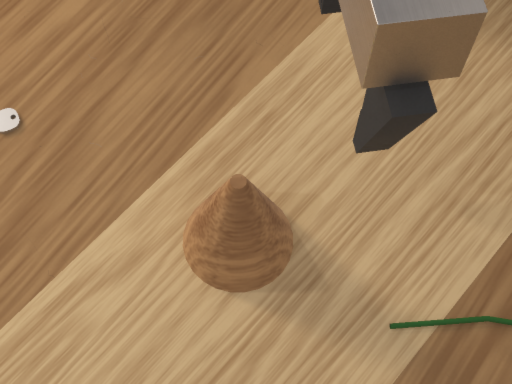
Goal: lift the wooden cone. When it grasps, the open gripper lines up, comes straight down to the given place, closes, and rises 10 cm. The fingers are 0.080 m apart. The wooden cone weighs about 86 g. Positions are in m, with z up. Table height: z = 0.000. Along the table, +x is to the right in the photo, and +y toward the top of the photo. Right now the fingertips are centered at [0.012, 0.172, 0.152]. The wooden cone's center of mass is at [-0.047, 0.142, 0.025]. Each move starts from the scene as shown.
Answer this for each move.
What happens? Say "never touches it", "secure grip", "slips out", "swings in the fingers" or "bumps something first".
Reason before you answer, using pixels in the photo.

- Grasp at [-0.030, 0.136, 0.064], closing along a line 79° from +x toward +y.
Open fingertips: [253, 268] and [278, 150]
Their height above the table: 0.064 m
Way in: clear.
The fingers overlap it by 0.009 m from their tips.
They meet a corner or a slope.
That's too steep for friction to hold.
Answer: slips out

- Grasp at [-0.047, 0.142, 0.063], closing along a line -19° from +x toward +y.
Open fingertips: [176, 178] and [301, 218]
Their height above the table: 0.063 m
Way in: clear.
The fingers overlap it by 0.023 m from their tips.
Width at the pads: 0.026 m
Once gripped, the pads press on it about 20° from head-on.
Weight: about 86 g
Center of mass: [238, 225], 0.001 m horizontally from the middle of where it's gripped
The pads can hold that.
Answer: secure grip

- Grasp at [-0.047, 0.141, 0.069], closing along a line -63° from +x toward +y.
Open fingertips: [209, 143] and [269, 250]
Their height above the table: 0.069 m
Way in: clear.
The fingers overlap it by 0.017 m from their tips.
Width at the pads: 0.022 m
Once gripped, the pads press on it about 20° from head-on.
Weight: about 86 g
Center of mass: [238, 225], 0.000 m horizontally from the middle of where it's gripped
The pads can hold that.
Answer: secure grip

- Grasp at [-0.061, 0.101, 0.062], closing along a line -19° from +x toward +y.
Open fingertips: [150, 240] and [279, 283]
Their height above the table: 0.062 m
Way in: clear.
Between the pads: nothing. They close 0.021 m to the side of it.
Answer: never touches it

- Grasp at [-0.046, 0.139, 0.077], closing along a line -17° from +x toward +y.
Open fingertips: [175, 174] and [305, 211]
Their height above the table: 0.077 m
Way in: clear.
The fingers overlap it by 0.009 m from their tips.
Width at the pads: 0.016 m
Once gripped, the pads press on it about 20° from head-on.
Weight: about 86 g
Center of mass: [238, 225], 0.001 m horizontally from the middle of where it's gripped
The pads can hold that.
Answer: secure grip

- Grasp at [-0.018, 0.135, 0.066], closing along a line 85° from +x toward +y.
Open fingertips: [281, 269] and [291, 149]
Their height above the table: 0.066 m
Way in: clear.
Between the pads: nothing. They close 0.009 m to the side of it.
Answer: never touches it
